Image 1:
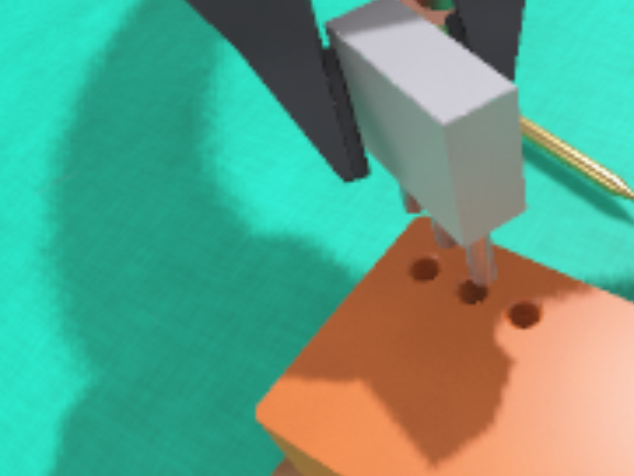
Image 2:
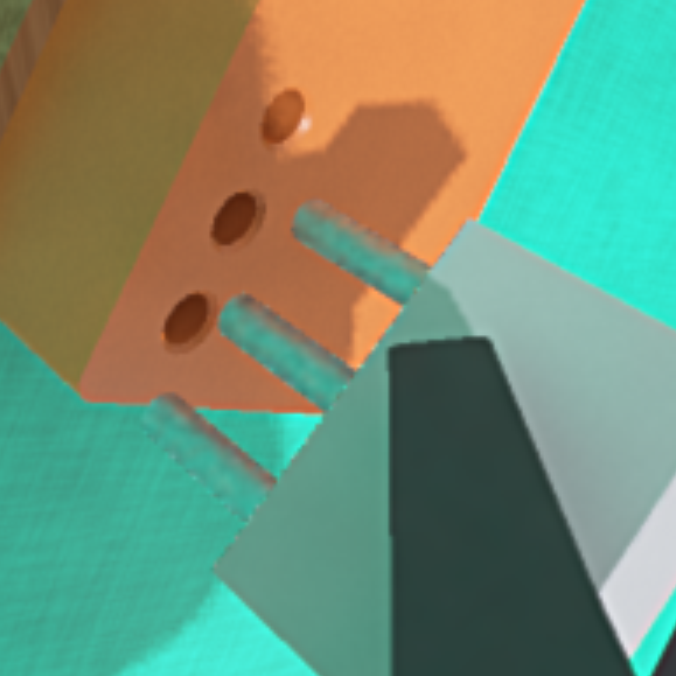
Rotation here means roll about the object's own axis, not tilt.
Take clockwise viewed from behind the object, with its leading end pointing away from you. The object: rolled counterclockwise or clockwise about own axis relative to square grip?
counterclockwise
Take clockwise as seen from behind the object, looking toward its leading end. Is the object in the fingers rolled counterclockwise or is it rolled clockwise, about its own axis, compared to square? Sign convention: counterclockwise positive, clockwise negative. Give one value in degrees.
22
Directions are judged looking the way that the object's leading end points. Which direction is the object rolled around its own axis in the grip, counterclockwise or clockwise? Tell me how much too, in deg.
22 degrees counterclockwise
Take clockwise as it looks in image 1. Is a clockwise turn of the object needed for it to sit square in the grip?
yes
